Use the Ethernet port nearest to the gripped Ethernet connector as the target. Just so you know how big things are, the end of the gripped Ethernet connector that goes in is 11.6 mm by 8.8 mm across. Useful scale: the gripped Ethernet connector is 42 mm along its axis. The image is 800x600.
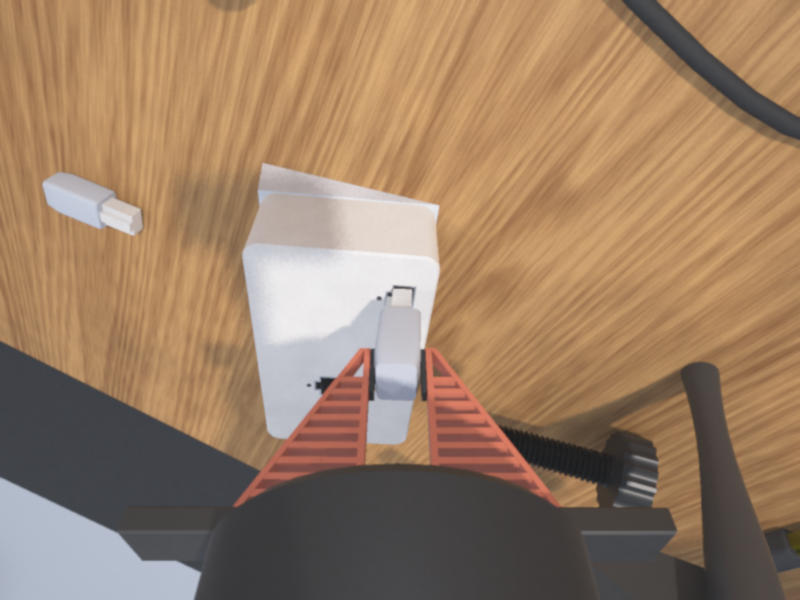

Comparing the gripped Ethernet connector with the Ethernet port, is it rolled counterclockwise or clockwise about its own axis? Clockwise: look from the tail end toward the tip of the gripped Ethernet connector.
Counterclockwise
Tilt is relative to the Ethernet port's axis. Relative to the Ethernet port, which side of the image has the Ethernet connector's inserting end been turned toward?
Right
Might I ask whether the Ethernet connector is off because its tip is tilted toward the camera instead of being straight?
No
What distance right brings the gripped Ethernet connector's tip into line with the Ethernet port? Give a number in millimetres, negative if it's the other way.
0
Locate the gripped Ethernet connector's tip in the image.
(402, 302)
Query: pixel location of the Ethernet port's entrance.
(402, 299)
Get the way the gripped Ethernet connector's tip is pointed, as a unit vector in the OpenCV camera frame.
[0.05, -0.54, 0.84]
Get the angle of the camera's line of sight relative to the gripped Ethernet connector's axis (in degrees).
33°
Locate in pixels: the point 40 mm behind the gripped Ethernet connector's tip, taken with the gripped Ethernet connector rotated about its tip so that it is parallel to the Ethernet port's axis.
(402, 394)
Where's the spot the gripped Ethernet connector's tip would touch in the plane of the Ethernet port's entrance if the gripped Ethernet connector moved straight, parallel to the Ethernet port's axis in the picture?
(402, 298)
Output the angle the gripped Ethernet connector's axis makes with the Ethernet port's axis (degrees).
11°
